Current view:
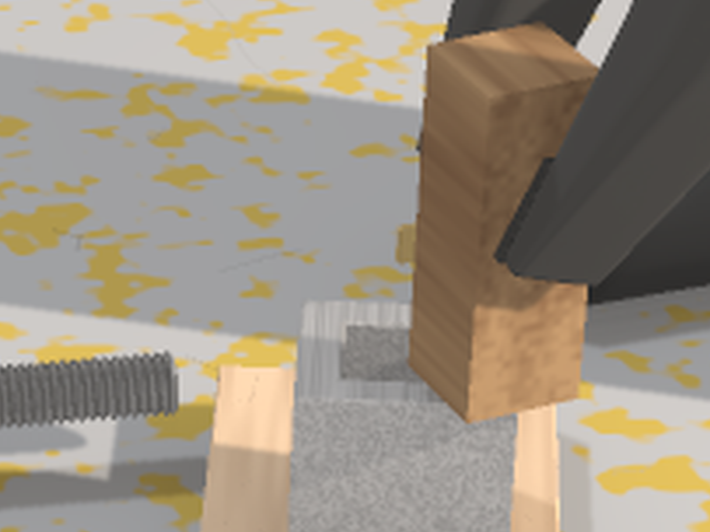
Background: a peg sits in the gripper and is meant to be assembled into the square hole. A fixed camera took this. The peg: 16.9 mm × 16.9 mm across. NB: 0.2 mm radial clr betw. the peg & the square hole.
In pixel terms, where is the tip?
(492, 382)

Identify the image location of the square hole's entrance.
(407, 351)

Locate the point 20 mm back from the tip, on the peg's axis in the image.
(501, 252)

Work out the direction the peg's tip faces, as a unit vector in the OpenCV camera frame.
[0.03, 0.84, 0.54]

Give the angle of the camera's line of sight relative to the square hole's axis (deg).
63

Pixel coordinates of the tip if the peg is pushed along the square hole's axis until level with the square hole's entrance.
(491, 399)

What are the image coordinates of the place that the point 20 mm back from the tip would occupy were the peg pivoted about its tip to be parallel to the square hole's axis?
(501, 249)

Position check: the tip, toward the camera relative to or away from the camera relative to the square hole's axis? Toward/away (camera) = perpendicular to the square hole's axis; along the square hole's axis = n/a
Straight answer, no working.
toward

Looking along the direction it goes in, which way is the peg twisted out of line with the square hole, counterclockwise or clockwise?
It's twisted 29° counterclockwise out of line.

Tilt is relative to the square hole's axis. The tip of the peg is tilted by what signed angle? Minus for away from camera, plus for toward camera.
-3°

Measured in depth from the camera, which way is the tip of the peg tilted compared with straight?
Away from the camera

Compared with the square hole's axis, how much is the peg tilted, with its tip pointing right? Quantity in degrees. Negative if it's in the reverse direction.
0

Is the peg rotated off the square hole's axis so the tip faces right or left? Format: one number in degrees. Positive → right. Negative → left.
0

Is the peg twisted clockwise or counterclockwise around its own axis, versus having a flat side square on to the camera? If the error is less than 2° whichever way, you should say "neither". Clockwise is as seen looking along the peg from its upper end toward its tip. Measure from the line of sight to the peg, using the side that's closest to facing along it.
counterclockwise
